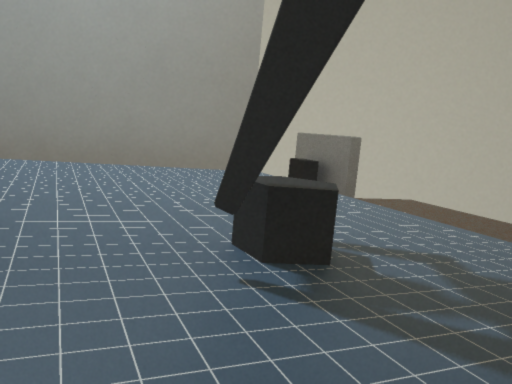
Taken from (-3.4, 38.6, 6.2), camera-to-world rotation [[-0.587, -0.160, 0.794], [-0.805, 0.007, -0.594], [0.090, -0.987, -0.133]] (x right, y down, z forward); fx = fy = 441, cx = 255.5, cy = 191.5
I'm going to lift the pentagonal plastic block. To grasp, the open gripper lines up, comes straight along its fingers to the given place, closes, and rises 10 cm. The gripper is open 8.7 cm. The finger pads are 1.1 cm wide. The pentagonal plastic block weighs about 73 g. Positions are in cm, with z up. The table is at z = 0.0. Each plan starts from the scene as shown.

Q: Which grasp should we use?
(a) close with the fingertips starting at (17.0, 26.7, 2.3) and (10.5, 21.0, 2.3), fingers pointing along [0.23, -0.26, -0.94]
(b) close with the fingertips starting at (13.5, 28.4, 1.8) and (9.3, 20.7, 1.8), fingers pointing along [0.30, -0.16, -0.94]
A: (a)

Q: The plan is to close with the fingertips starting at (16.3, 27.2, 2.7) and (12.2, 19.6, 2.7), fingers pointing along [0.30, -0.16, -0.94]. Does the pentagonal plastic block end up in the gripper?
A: Yes.

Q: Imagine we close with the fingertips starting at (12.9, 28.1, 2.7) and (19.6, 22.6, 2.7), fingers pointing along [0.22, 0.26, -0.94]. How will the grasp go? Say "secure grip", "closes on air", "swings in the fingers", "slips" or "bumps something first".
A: slips
